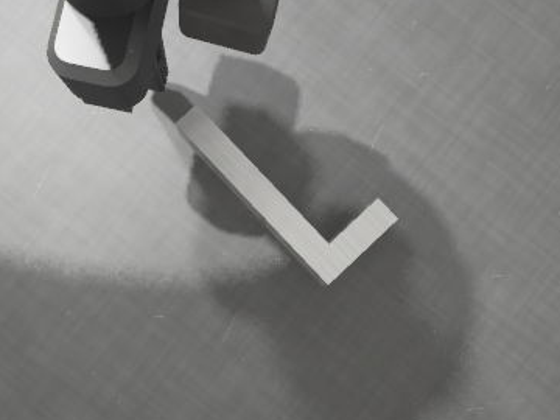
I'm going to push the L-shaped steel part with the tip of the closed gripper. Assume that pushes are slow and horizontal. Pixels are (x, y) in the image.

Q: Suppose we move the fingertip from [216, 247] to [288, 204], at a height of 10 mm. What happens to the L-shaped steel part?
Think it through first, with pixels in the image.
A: In the image, it goes mostly right.
The center of mass is at [283, 205].
The push's line passes through the center of mass.
Pushing right, through the center of mass, slides it with almost no turn.
Answer: It slides along with almost no turn.
